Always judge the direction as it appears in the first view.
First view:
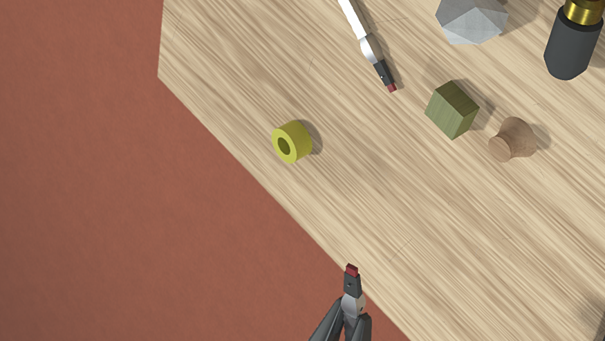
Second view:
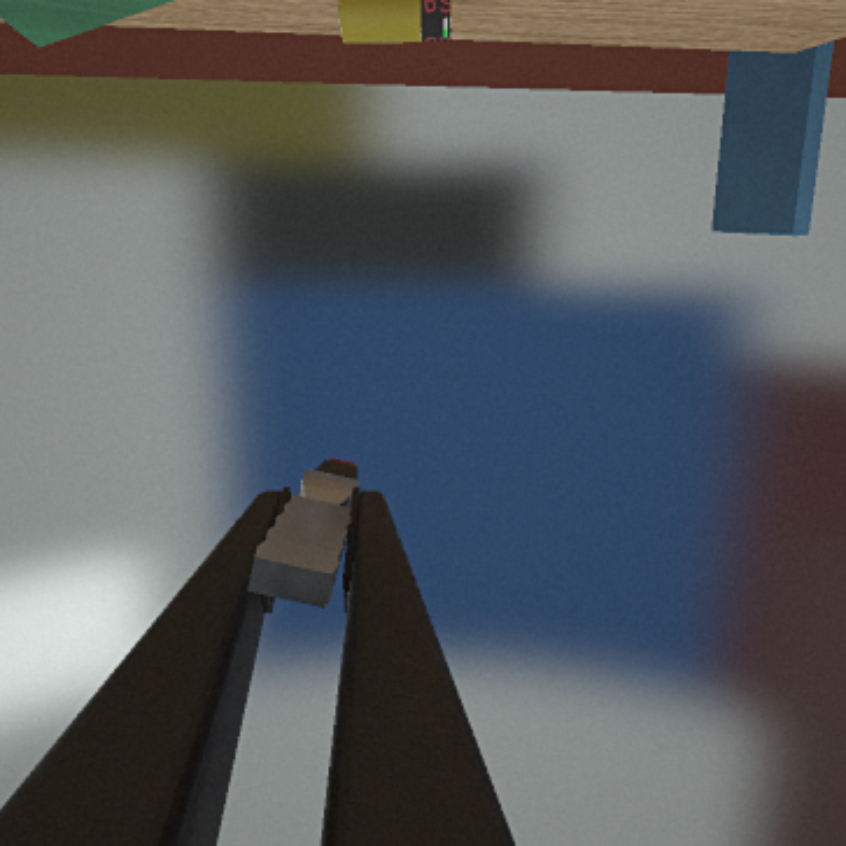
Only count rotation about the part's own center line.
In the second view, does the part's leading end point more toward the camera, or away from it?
Away
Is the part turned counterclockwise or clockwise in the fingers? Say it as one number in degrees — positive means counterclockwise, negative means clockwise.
12.9
